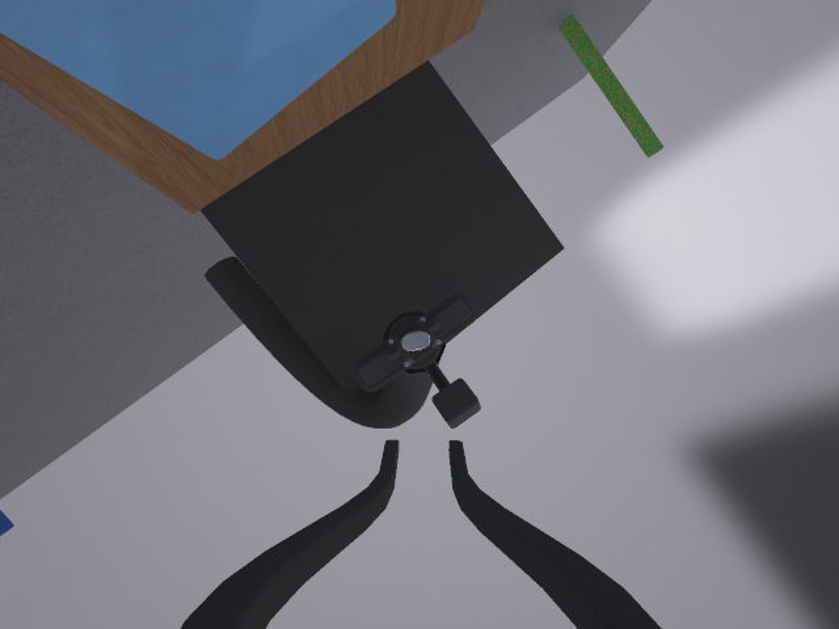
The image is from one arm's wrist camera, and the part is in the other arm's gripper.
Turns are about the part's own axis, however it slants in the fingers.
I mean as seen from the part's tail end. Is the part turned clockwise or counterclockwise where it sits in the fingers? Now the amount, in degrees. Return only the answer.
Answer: 24 degrees counterclockwise

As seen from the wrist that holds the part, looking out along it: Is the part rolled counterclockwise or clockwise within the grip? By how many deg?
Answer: 24 degrees counterclockwise

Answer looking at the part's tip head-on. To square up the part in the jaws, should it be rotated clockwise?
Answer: no

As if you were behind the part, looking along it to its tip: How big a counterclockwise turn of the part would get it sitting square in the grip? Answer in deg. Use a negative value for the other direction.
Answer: -24
